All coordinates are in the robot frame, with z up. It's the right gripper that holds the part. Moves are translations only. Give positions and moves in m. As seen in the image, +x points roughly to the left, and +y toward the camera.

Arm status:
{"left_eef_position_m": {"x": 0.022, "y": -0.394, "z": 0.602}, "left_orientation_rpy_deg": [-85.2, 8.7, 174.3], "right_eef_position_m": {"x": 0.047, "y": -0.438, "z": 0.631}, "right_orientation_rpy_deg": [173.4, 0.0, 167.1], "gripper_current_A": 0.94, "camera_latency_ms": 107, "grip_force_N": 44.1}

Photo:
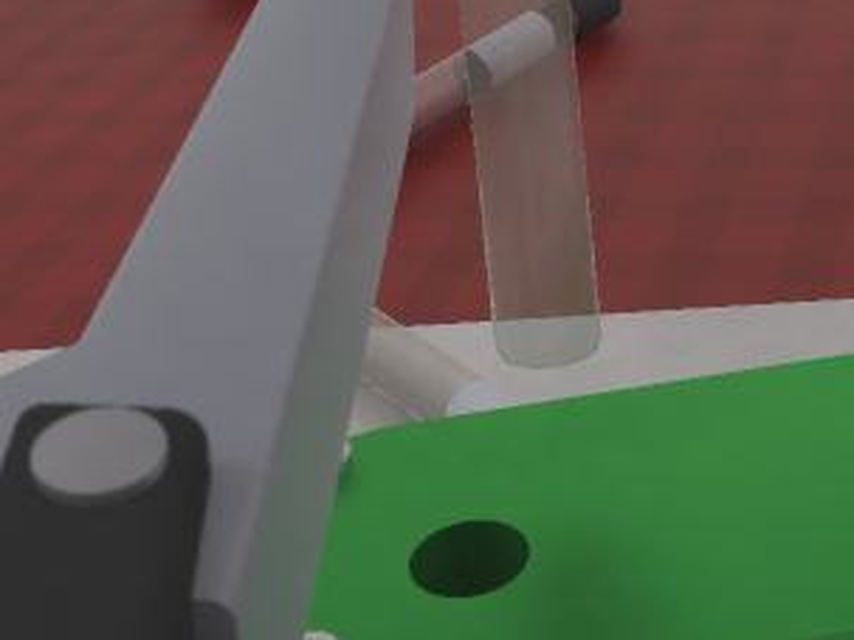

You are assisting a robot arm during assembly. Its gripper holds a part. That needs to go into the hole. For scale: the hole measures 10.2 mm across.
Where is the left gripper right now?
{"x": 0.022, "y": -0.394, "z": 0.602}

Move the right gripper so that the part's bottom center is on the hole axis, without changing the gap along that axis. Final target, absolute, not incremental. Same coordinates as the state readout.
{"x": 0.056, "y": -0.427, "z": 0.631}

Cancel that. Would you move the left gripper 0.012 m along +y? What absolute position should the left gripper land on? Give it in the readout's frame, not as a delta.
{"x": 0.022, "y": -0.382, "z": 0.602}
